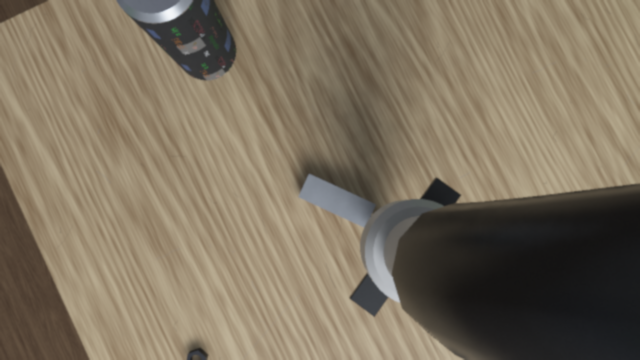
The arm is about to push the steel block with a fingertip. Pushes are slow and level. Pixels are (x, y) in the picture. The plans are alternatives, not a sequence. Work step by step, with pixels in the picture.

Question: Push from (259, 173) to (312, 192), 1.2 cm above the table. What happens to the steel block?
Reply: Center of mass: (336, 200)
The line of the push goes through the center of mass.
That leaves almost no lever to turn it.
Answer: It slides along with almost no turn.

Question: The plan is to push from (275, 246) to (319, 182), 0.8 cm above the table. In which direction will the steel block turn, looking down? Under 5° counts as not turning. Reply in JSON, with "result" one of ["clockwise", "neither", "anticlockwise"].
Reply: Center of mass: (336, 200)
Looking along the push, its line passes 2.1 cm left of the center of mass.
Pushing on the left turns it clockwise.
Answer: {"result": "clockwise"}

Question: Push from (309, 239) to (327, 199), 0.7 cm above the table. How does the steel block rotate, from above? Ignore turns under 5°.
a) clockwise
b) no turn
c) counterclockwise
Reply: Center of mass: (336, 200)
Looking along the push, its line passes 0.8 cm left of the center of mass.
Pushing on the left turns it clockwise.
Answer: a

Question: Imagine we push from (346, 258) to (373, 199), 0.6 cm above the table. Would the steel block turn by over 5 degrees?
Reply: Center of mass: (336, 200)
Looking along the push, its line passes 2.9 cm right of the center of mass.
Pushing on the right turns it counterclockwise.
Answer: Yes

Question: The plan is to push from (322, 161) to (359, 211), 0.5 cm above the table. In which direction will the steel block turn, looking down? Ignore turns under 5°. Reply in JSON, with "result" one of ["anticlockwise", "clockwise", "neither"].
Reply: Center of mass: (336, 200)
Looking along the push, its line passes 1.1 cm left of the center of mass.
Pushing on the left turns it clockwise.
Answer: {"result": "clockwise"}

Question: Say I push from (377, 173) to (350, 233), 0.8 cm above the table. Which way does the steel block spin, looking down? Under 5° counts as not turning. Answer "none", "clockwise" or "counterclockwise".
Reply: Center of mass: (336, 200)
Looking along the push, its line passes 2.2 cm left of the center of mass.
Pushing on the left turns it clockwise.
Answer: clockwise

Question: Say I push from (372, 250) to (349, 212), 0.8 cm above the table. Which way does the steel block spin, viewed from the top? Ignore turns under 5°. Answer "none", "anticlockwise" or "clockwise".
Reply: Center of mass: (336, 200)
Looking along the push, its line passes 0.4 cm right of the center of mass.
The fingertip meets that side 56° from head-on, so it slides along it, and the force ends up right of the center of mass.
That turns it counterclockwise.
Answer: anticlockwise

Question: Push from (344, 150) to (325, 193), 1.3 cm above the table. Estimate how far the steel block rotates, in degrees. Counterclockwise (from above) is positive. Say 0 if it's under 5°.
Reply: Center of mass: (336, 200)
Looking along the push, its line passes 1.2 cm right of the center of mass.
Pushing on the right turns it counterclockwise.
Answer: 21
